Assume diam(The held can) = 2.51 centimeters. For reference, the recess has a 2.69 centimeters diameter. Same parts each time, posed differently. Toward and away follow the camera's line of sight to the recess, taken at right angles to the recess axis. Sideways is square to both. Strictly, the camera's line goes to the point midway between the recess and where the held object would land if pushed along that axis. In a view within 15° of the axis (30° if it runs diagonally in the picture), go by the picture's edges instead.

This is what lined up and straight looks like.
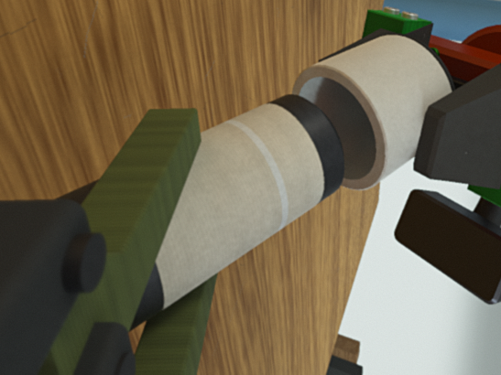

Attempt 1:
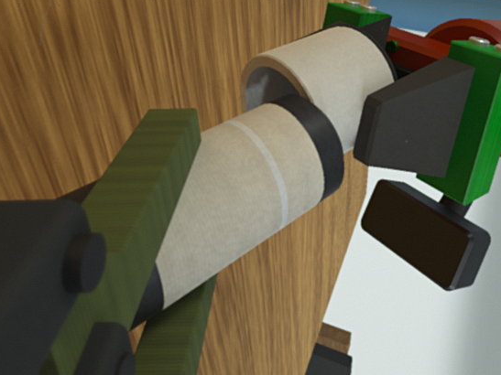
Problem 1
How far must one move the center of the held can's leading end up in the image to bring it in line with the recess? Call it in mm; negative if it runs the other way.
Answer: 9
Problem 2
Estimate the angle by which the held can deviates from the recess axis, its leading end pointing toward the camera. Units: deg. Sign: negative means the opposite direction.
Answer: 0
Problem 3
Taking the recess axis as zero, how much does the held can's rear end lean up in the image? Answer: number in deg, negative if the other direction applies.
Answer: 0
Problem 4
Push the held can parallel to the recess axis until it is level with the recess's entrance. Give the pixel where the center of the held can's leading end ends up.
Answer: [312, 140]

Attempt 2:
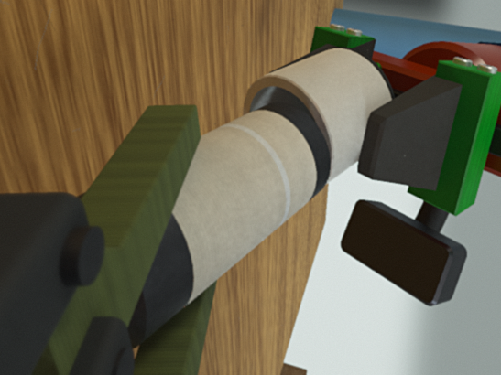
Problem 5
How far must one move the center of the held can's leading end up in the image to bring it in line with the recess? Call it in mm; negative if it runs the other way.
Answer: 4
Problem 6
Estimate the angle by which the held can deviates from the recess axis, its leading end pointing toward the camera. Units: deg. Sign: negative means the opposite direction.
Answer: -8
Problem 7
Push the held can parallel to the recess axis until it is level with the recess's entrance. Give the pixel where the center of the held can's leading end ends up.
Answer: [300, 142]

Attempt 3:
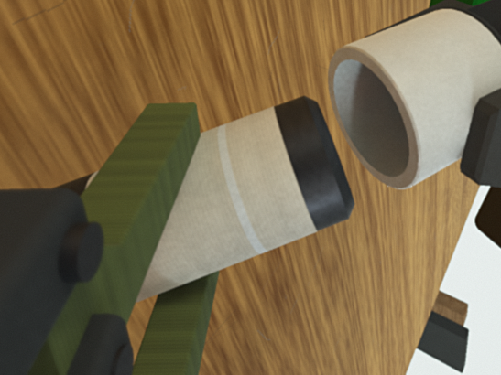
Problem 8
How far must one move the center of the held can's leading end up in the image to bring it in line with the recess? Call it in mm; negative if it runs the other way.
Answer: 3
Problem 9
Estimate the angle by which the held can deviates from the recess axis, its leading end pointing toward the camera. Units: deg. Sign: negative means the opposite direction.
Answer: 19
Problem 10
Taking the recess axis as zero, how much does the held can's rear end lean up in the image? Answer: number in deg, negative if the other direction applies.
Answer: 5
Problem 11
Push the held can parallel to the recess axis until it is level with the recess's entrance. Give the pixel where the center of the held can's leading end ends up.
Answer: [381, 128]

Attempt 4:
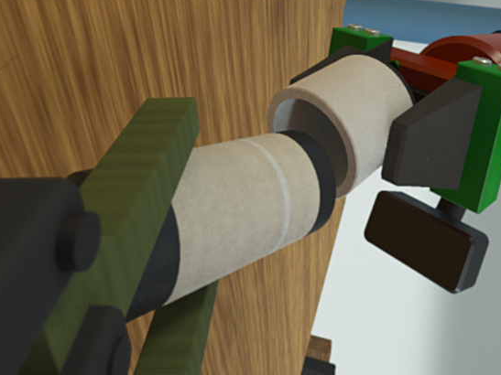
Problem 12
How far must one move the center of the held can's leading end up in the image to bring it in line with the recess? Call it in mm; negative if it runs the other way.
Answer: 6
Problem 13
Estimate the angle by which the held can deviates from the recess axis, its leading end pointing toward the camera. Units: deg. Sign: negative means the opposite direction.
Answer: -15
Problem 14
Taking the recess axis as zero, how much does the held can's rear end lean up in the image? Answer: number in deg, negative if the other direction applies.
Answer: 12
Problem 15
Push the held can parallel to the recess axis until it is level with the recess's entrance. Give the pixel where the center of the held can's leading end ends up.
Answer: [325, 160]

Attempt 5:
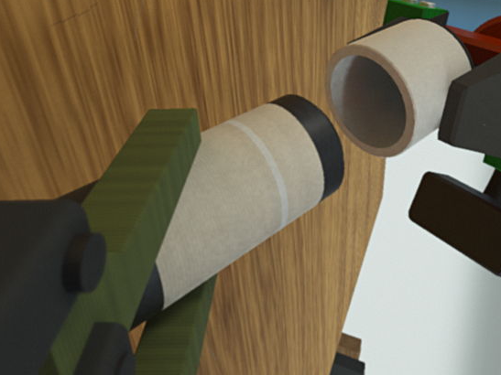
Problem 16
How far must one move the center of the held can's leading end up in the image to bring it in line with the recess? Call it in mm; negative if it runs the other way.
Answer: 2
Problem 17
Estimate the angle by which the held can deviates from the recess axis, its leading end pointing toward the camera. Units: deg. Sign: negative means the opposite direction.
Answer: 0
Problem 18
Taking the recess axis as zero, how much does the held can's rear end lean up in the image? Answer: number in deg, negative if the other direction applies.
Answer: 0
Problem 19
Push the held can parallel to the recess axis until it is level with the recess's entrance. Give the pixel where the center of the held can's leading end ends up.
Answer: [375, 105]

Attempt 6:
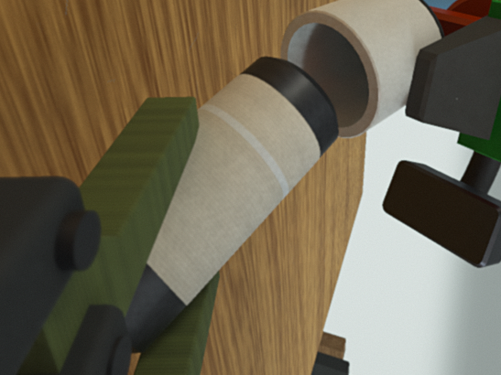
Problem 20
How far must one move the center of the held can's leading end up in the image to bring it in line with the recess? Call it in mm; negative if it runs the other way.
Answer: 1
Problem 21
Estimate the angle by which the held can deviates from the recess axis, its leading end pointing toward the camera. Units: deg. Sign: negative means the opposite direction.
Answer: 12
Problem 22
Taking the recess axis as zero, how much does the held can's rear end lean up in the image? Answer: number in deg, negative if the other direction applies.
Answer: -16
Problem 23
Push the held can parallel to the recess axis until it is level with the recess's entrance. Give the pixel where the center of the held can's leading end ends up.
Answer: [332, 79]

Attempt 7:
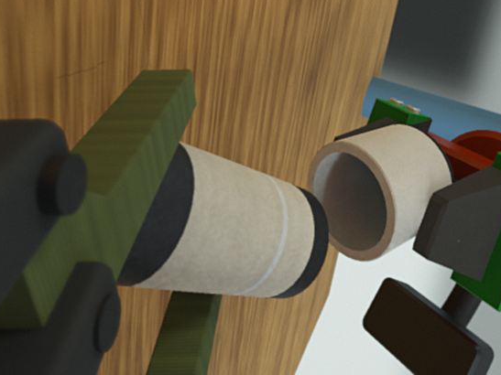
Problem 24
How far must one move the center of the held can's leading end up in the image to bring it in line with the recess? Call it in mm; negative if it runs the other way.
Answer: 3
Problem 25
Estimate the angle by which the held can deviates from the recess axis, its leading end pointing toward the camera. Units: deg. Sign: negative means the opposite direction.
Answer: -22
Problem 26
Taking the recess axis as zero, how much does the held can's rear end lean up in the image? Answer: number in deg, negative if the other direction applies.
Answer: 21
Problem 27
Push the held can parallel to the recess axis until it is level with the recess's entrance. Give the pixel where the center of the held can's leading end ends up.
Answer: [348, 214]
